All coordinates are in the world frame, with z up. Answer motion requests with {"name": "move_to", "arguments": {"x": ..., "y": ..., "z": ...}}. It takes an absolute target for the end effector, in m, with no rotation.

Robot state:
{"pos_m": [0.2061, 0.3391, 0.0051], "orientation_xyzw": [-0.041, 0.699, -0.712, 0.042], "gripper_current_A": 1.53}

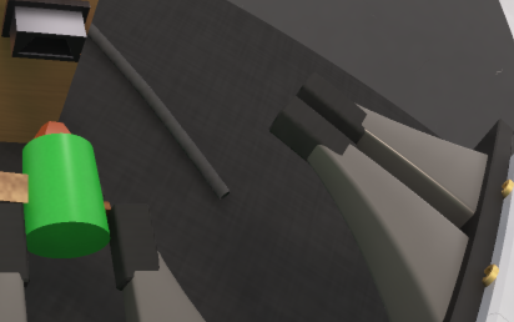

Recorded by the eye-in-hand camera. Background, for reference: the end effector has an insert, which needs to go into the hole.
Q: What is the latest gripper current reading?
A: 1.53 A
